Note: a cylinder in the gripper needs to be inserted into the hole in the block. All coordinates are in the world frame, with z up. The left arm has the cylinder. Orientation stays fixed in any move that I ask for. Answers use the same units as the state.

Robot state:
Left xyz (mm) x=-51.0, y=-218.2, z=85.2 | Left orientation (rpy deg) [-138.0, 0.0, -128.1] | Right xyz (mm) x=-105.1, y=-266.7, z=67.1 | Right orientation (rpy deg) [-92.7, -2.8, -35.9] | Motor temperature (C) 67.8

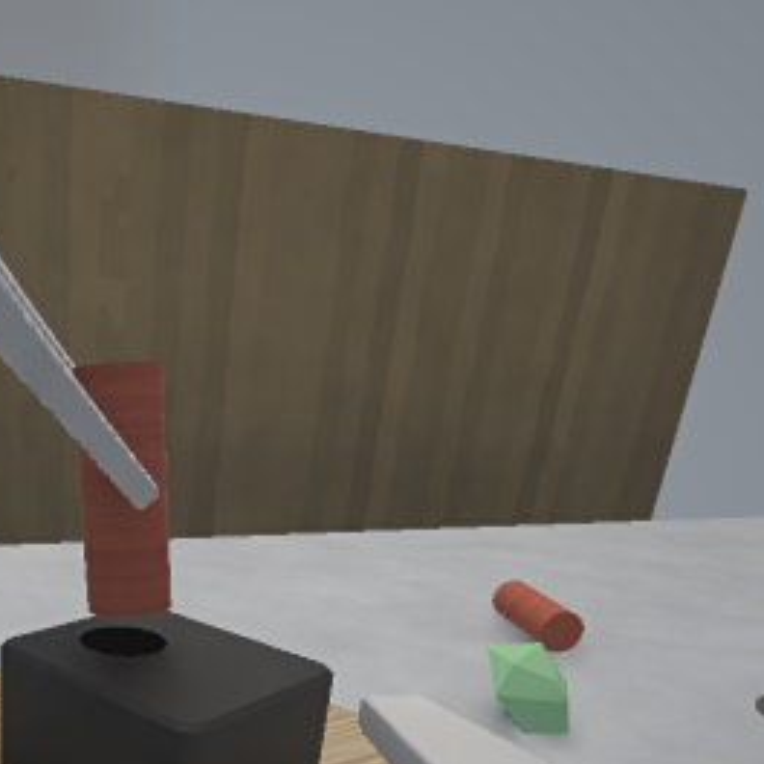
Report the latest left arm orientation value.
[-138.0, 0.0, -128.1]

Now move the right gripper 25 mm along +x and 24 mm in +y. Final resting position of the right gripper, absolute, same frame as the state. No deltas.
x=-80.1, y=-242.7, z=67.1
